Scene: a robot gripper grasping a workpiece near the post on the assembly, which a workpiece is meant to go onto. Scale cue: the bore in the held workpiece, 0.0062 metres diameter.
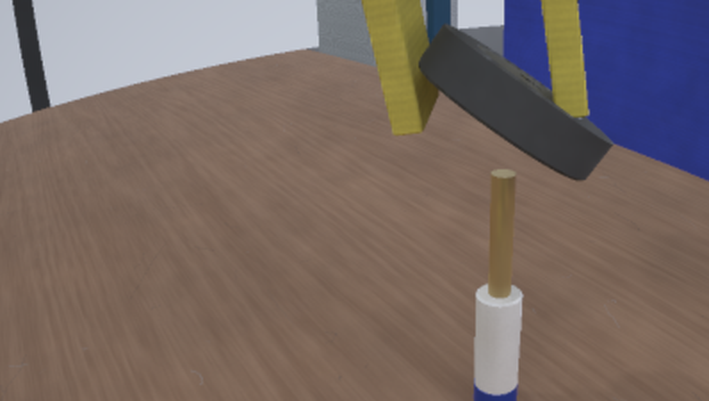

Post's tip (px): (503, 173)
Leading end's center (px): (502, 120)
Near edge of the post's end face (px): (503, 177)
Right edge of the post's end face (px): (516, 173)
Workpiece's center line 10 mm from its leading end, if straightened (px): (503, 76)
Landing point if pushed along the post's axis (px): (500, 176)

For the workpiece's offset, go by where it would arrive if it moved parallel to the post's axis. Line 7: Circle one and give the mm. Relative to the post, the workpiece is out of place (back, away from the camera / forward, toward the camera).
Forward, toward the camera, 2.3 mm

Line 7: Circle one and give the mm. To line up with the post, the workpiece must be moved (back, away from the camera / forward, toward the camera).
Back, away from the camera, 2.3 mm

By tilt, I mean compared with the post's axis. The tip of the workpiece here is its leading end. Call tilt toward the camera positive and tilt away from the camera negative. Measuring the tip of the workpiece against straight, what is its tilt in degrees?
+6.7°

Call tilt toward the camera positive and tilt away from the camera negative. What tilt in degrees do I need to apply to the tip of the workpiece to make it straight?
-6.7°
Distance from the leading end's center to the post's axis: 2.4 mm
